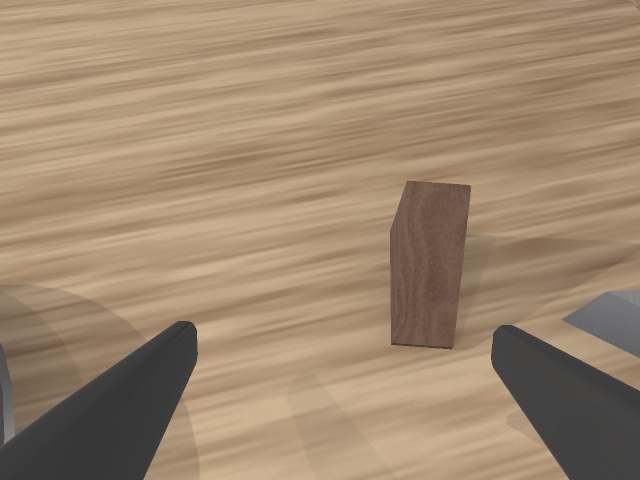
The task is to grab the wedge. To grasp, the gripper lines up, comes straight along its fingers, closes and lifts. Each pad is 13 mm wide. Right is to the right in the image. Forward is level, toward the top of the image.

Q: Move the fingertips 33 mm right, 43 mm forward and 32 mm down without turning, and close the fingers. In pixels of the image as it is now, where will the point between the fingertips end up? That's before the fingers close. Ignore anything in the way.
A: (420, 257)

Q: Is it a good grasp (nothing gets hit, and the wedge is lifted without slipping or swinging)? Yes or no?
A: Yes

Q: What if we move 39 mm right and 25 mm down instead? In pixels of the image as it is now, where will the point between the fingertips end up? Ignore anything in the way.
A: (458, 365)

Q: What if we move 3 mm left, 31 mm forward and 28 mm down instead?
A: (329, 281)

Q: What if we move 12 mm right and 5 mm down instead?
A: (385, 349)

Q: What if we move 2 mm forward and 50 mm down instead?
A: (334, 373)
